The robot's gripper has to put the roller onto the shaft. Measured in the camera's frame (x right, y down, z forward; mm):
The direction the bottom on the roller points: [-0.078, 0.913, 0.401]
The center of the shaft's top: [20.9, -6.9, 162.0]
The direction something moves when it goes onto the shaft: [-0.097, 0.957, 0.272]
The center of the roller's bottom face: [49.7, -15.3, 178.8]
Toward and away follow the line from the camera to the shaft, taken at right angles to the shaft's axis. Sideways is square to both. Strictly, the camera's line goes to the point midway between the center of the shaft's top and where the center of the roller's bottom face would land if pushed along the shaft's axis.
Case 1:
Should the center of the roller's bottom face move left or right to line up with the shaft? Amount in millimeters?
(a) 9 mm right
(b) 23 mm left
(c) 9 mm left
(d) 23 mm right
b
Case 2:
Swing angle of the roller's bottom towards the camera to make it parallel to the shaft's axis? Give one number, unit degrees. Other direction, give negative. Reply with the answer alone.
8
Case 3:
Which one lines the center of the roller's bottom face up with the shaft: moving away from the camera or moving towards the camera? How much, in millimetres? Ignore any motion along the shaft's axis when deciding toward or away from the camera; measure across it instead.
24 mm towards
